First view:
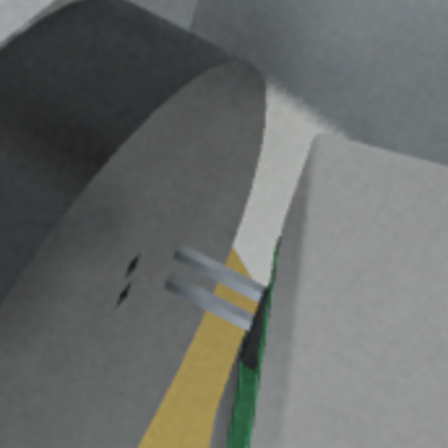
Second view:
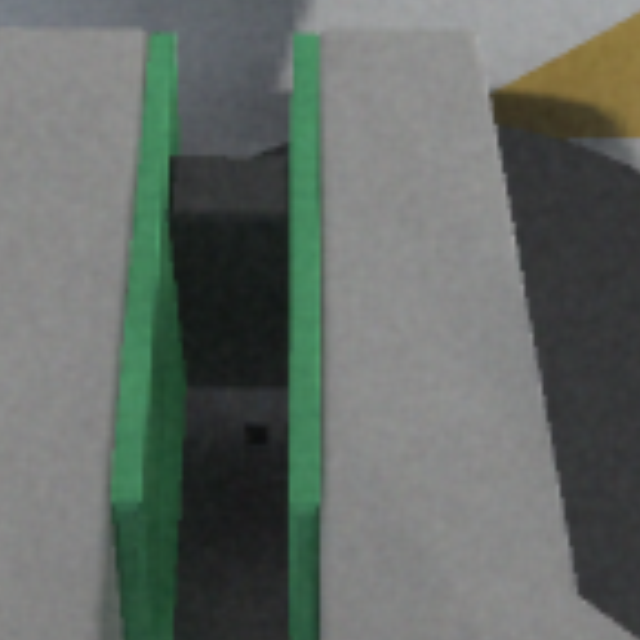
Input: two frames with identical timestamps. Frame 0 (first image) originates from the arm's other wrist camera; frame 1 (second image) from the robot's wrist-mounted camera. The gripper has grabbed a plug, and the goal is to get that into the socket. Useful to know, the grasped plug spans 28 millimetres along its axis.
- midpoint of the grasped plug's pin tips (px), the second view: (243, 406)

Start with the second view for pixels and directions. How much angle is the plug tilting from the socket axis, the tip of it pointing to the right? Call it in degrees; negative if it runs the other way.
-1
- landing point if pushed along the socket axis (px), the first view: (142, 249)
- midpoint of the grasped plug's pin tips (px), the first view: (172, 265)
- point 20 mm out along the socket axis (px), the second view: (270, 302)

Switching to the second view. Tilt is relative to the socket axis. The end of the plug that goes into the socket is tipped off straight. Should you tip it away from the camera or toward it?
away

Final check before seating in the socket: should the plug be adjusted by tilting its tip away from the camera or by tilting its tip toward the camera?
It should be adjusted by tilting its tip 2° away from the camera.
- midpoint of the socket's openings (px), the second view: (277, 434)
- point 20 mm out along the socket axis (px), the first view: (401, 430)

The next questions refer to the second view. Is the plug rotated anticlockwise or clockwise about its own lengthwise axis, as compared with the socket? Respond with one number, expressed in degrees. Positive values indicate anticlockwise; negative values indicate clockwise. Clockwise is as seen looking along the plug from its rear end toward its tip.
0
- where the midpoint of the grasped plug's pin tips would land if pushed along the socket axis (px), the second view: (244, 419)
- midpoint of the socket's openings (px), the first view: (128, 280)
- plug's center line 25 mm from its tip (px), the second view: (231, 210)

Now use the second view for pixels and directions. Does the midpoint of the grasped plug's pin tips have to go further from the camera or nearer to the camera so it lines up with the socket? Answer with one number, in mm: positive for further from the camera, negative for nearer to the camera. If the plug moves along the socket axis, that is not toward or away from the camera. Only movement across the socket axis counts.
-1.1

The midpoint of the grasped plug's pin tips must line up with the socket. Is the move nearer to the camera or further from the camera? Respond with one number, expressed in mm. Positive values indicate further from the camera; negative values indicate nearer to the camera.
-1.1

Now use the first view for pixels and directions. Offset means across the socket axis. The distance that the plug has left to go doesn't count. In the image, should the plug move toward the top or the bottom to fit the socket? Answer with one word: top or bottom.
bottom

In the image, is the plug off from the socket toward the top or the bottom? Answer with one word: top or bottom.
top
